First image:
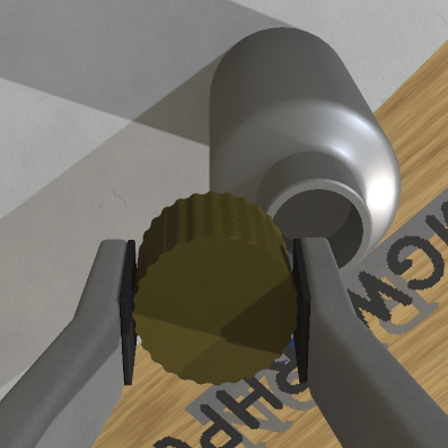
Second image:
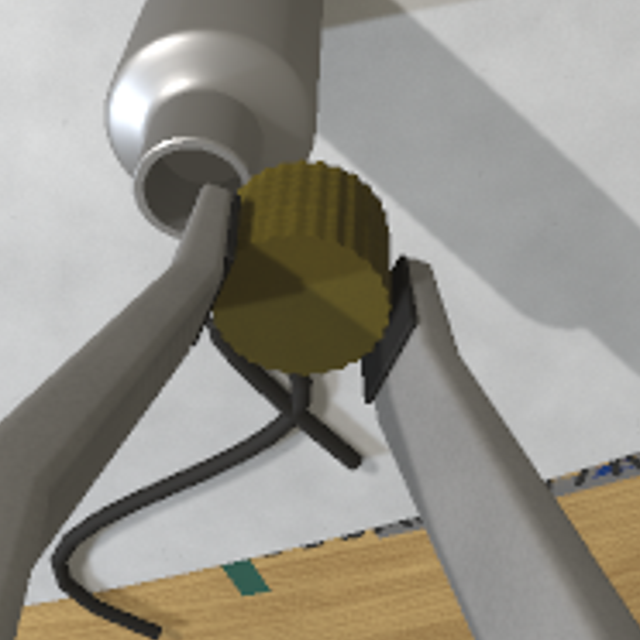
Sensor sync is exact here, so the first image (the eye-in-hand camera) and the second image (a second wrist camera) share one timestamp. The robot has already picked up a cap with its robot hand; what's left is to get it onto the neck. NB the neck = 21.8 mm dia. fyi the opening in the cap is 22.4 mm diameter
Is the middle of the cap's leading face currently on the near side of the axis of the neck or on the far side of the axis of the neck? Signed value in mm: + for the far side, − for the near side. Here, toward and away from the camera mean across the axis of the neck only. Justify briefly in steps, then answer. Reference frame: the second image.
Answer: The second image: leading end at (307, 230), neck at (193, 192)
The first image: leading end at (212, 261), neck at (316, 233)
Let g be the gap along the axis, d the offset away from the second image's camera, and s the offset to the right in the second image
s ≈ 20.3 mm
In the second image it looks 2.1 mm out along the axis: 0.55 g + 0.83 d - 0.08 s = 2.1
In the first image it looks 0.2 mm out along the axis: 0.38 g - 0.92 d - 0.01 s = 0.2
Solving: g = 4.6 mm, d = 1.5 mm
Answer: 1.5
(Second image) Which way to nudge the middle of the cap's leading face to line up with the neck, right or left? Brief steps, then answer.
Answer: Leading end at (307, 230), neck at (193, 192)
Gap along the axis ≈ 4.6 mm
Pushed straight on, it lands at (308, 215)
Its miss has a component of 116.7 px right
Scale that way ≈ 5.75 px/mm
Offset = 116.7 / 5.75 = 20.3 mm
Answer: left
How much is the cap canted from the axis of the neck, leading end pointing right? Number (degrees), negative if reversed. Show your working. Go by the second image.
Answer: Leading end at (307, 230)
20 mm back along its center line: (300, 301)
If it were straight, that would be at (303, 302)
The difference has a component of 3.1 px left
At about 6.4 px/mm, that's 3.1 / 6.4 = 0.5 mm
Its back end leans asin(0.5 / 20) = 1° that way, so its leading end points right
Answer: 1
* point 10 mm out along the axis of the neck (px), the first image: (322, 253)
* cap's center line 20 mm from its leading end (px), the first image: (215, 308)
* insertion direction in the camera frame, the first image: [-0.02, -0.36, 0.93]
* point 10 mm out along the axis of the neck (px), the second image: (186, 225)
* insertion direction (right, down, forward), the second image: [0.02, -0.55, 0.83]
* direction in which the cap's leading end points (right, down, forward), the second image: [0.05, -0.54, 0.84]
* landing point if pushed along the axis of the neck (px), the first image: (212, 251)
